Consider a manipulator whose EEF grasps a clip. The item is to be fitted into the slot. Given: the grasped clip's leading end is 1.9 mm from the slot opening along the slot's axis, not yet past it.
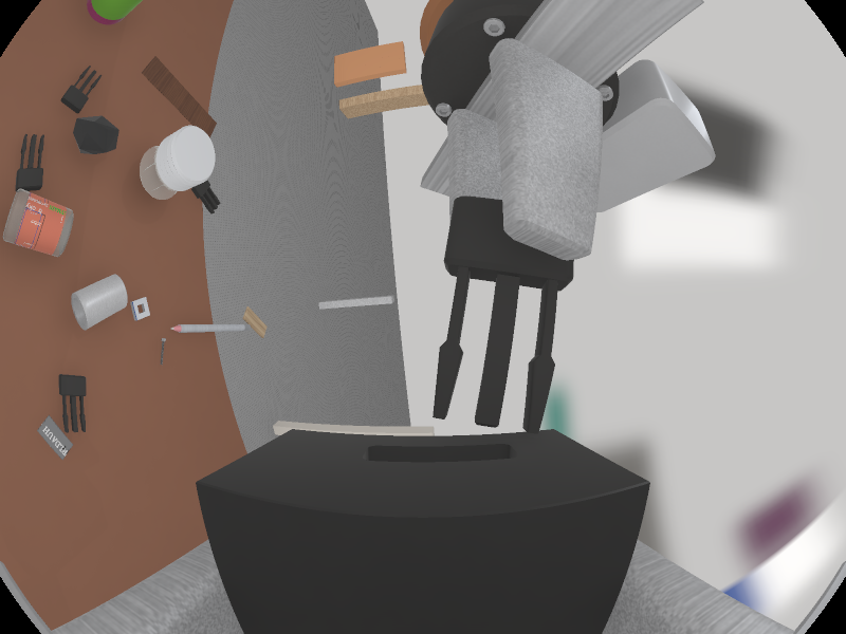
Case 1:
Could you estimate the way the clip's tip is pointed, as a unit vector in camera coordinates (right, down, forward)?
[-0.18, 0.97, -0.17]
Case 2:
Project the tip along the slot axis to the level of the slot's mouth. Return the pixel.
(485, 434)
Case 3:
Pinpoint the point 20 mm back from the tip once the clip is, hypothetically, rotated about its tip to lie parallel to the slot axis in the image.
(485, 317)
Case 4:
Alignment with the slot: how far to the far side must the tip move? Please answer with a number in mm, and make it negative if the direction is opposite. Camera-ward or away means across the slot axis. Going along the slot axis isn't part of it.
-11.6
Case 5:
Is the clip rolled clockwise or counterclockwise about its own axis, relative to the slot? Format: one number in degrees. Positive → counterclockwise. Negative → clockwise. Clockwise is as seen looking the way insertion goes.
-9.6
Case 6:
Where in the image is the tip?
(485, 424)
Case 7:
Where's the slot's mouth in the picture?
(440, 453)
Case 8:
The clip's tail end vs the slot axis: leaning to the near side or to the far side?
Far side
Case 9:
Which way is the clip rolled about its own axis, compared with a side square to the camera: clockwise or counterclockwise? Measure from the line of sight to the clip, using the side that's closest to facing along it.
Counterclockwise
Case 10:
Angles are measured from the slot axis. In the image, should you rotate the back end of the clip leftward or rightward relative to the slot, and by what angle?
Leftward, 9.7°
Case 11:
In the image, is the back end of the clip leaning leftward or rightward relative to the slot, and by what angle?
Rightward, 9.7°
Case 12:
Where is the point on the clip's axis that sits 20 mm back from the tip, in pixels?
(502, 320)
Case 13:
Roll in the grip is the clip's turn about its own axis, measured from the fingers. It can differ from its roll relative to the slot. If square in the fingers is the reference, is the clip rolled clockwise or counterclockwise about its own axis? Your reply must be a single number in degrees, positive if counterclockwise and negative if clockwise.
-27.0
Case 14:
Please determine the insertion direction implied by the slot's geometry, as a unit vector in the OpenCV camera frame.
[0.00, 0.99, -0.11]
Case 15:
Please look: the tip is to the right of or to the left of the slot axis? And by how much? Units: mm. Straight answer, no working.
7.4 mm right
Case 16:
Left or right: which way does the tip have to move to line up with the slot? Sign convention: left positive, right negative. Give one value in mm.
7.4
